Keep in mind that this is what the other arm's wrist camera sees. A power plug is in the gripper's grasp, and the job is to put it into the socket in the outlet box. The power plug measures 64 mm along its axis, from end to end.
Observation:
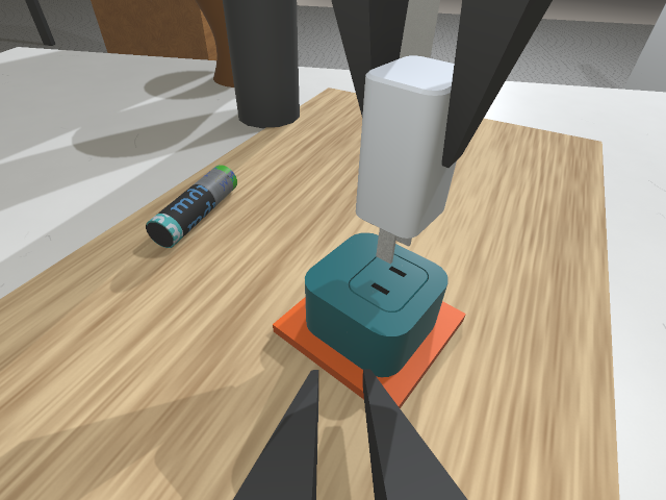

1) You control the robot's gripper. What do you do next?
It's lined up and straight, so slide it straight in.

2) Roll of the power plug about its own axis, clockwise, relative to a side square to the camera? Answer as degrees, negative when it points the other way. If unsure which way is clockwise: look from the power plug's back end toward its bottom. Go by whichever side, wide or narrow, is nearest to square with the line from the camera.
27
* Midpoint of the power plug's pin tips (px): [393, 251]
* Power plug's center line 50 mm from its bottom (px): [414, 122]
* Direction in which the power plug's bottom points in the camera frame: [-0.02, 0.75, 0.66]
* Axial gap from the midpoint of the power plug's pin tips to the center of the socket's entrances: 16 mm
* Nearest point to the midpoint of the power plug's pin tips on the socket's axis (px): [394, 250]
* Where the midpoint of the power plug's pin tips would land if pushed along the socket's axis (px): [388, 280]
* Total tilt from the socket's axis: 0°
